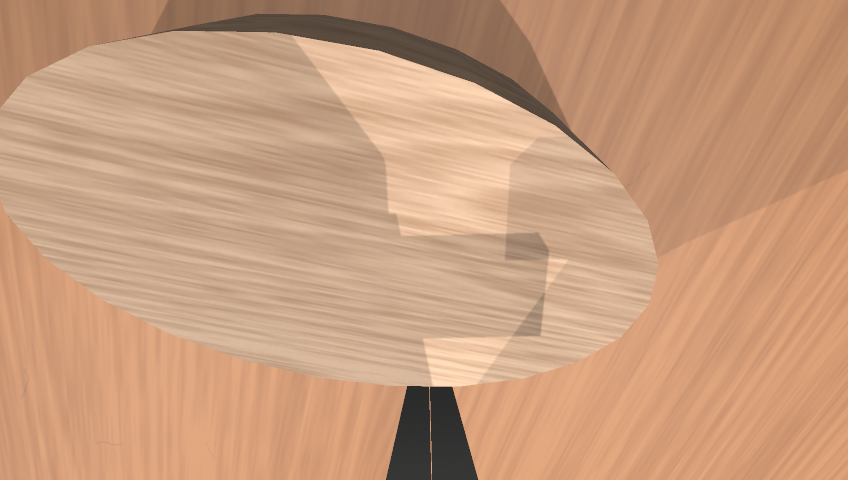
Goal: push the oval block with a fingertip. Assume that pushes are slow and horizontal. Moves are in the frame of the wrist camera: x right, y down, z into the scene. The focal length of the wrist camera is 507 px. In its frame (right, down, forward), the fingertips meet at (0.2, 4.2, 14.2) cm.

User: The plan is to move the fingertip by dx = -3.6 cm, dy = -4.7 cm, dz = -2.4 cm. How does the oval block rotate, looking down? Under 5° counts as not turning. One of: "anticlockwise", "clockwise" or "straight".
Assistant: clockwise

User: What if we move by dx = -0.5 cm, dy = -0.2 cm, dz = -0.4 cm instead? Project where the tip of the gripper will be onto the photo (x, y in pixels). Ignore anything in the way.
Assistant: (409, 386)

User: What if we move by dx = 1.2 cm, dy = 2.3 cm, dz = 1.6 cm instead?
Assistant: (468, 448)

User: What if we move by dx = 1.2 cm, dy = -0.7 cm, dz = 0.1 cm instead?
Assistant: (472, 361)

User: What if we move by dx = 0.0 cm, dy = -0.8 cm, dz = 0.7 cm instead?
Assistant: (429, 356)
